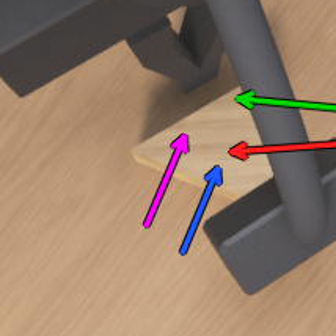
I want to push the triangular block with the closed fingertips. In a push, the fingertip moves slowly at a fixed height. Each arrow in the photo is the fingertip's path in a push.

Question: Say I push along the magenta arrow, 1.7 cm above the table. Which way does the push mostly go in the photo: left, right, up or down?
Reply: up

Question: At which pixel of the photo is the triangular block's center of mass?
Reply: (224, 149)

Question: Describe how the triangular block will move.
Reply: It slides, and turns clockwise by about 40° (seen from above).
